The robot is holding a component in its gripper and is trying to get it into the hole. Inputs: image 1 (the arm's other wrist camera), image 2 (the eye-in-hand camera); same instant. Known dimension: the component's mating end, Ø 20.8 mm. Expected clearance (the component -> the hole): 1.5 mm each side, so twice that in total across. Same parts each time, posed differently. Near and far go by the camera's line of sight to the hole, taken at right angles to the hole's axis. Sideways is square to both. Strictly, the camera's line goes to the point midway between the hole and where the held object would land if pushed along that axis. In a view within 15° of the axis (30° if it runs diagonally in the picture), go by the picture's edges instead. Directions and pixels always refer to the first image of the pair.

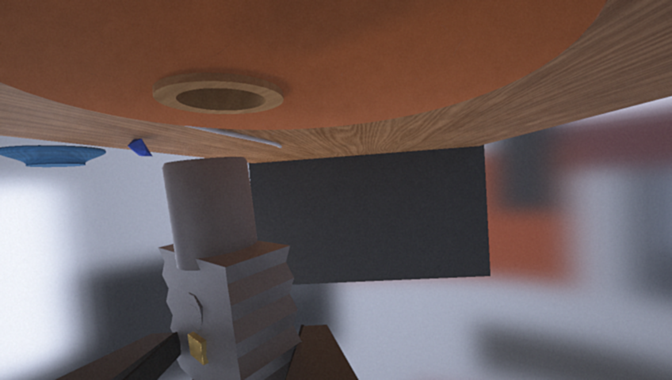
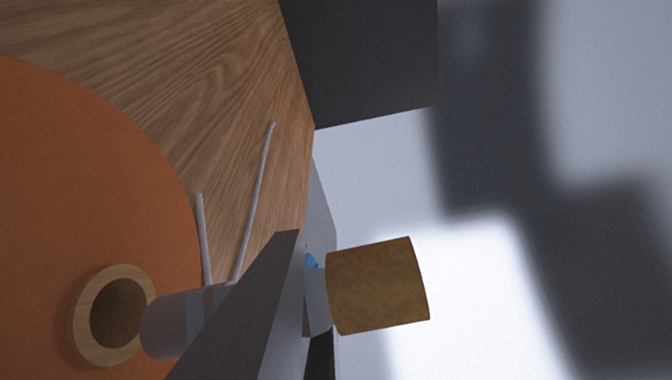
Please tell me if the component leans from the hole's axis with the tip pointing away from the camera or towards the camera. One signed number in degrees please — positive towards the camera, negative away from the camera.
1
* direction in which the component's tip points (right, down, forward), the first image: [-0.10, -0.99, -0.08]

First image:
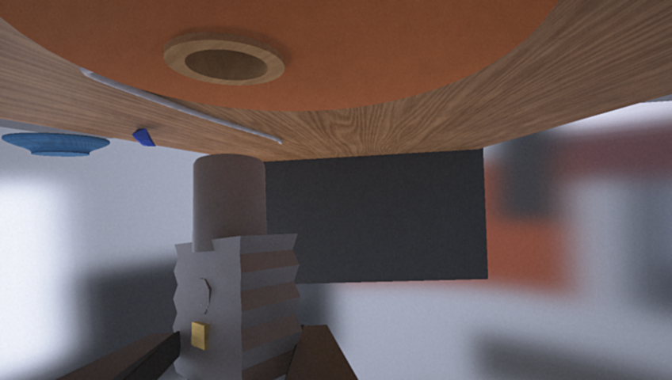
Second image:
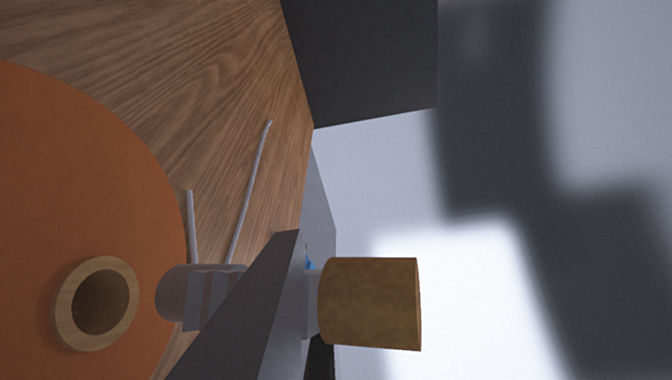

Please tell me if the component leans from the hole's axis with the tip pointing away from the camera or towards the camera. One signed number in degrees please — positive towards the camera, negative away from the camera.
-11
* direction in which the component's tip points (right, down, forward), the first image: [-0.07, -0.98, 0.17]
